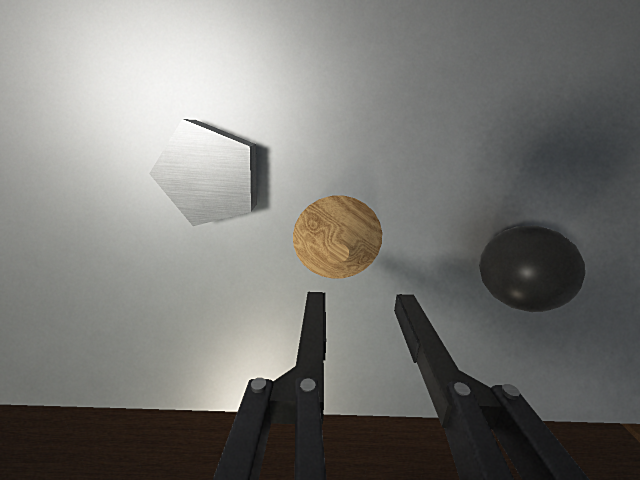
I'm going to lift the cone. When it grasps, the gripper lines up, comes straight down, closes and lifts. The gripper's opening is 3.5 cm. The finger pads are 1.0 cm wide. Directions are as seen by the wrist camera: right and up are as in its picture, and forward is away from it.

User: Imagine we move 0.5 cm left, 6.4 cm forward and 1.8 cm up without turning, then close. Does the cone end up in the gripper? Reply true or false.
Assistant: false
